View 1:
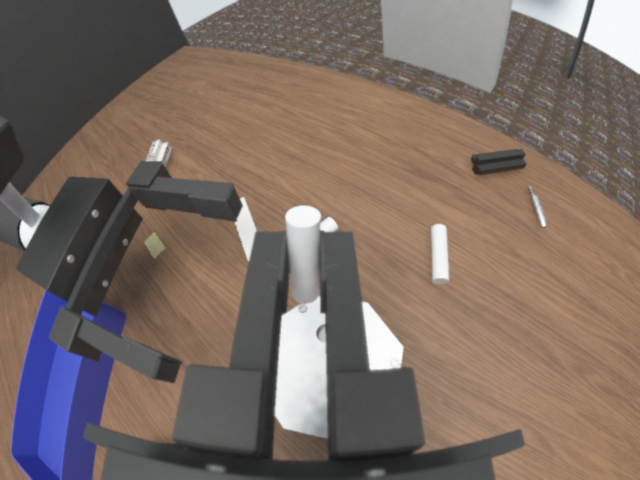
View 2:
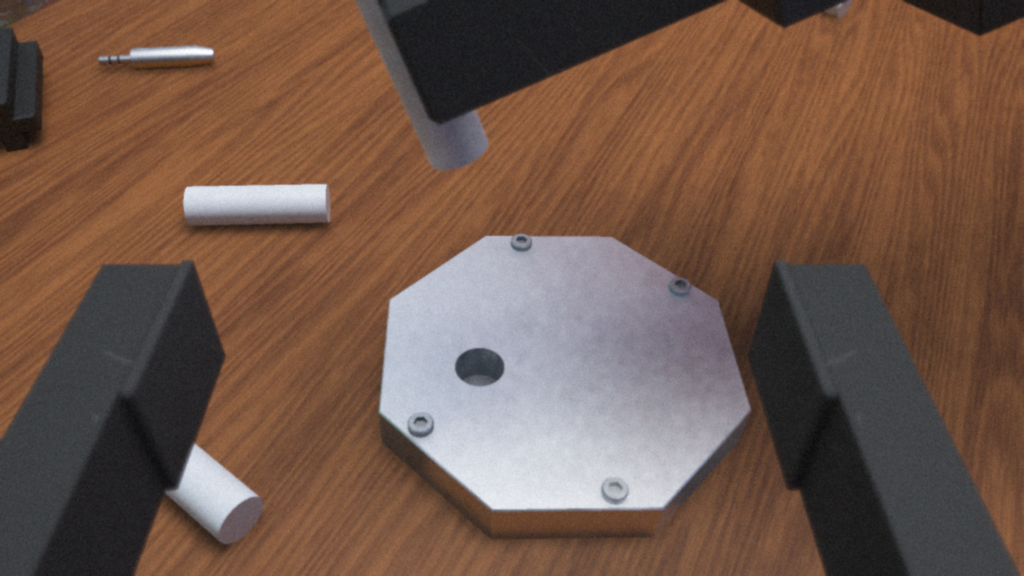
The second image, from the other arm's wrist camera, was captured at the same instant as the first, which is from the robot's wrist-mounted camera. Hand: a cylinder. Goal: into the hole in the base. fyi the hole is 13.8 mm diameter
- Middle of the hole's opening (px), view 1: (325, 333)
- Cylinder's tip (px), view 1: (305, 292)
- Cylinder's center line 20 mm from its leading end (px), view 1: (304, 264)
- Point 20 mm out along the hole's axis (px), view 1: (321, 327)
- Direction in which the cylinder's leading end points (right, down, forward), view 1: [0.00, 0.75, 0.67]
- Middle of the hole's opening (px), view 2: (479, 366)
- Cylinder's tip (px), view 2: (459, 151)
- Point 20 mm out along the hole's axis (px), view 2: (481, 317)
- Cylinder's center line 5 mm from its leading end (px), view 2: (450, 131)
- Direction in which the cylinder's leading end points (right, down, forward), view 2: [0.32, 0.72, 0.61]
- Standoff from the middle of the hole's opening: 72 mm
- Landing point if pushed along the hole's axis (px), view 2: (459, 370)
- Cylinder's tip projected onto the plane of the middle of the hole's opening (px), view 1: (325, 325)
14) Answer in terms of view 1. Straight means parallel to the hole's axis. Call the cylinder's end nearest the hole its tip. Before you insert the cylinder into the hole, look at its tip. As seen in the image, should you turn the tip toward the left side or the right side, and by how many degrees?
The right side, 9 degrees
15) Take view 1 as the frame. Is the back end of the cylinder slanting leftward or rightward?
It slants rightward.
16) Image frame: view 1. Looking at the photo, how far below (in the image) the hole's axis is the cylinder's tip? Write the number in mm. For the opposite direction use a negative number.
-6
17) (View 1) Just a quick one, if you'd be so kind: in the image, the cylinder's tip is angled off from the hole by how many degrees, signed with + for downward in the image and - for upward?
+19°
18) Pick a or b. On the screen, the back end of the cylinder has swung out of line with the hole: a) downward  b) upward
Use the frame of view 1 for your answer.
b
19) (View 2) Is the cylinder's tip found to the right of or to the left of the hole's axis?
Left
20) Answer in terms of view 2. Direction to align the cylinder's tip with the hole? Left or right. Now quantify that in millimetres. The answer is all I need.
Right, 6 mm
